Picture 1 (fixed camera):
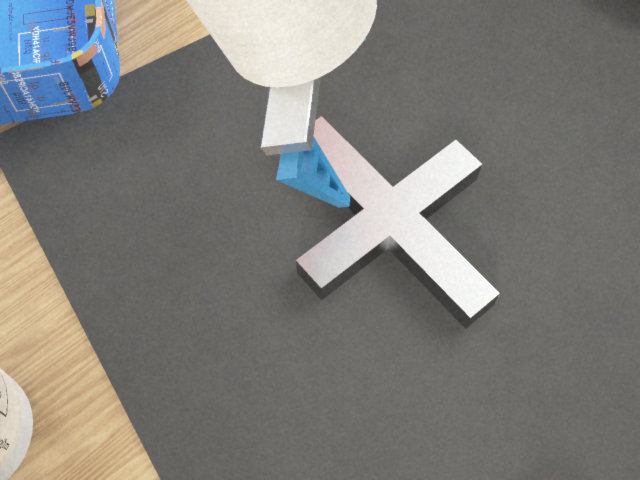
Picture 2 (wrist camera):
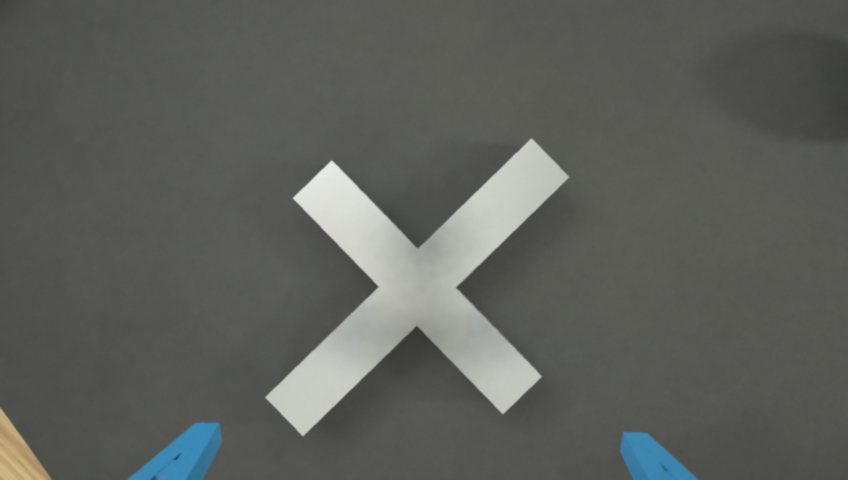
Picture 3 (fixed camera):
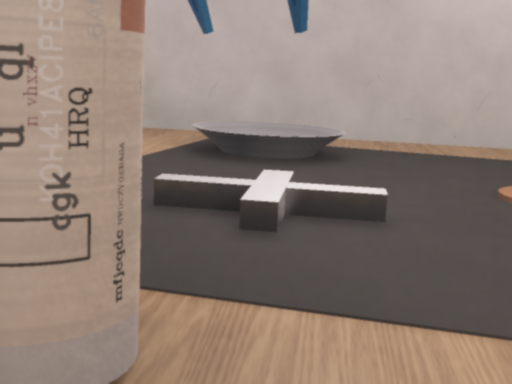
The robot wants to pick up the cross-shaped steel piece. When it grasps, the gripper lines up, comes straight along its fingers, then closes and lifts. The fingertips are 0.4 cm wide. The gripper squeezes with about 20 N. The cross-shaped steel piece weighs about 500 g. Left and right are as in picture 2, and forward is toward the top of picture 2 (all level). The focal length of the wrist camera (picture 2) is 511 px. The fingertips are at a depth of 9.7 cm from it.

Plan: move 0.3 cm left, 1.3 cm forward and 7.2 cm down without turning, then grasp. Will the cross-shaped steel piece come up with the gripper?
No
